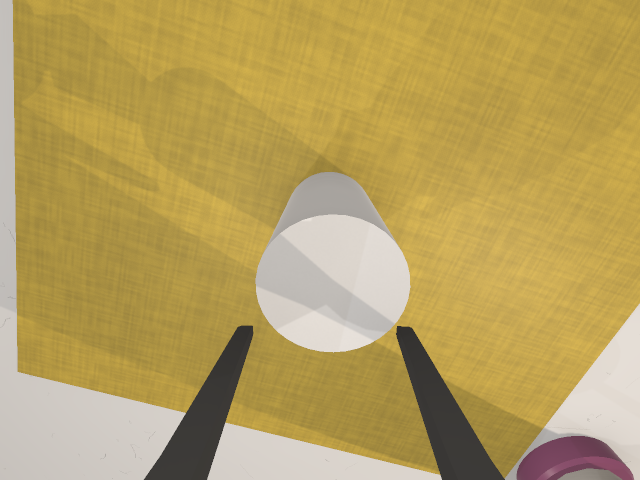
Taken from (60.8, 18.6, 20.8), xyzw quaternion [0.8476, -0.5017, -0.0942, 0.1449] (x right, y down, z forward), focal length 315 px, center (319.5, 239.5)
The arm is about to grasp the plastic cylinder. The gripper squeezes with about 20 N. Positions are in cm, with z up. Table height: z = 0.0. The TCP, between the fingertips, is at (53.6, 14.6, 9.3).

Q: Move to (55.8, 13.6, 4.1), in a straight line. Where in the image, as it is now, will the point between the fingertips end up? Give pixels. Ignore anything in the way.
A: (359, 252)

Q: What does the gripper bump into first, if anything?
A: The plastic cylinder

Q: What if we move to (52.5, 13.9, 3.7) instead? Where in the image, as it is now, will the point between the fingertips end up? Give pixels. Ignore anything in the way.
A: (325, 292)

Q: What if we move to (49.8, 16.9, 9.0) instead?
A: (241, 365)
